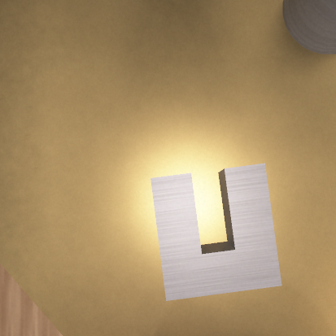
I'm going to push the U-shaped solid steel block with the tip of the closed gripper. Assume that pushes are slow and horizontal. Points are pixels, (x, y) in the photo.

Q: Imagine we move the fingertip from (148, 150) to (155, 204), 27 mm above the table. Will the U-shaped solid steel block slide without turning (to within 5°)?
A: No.
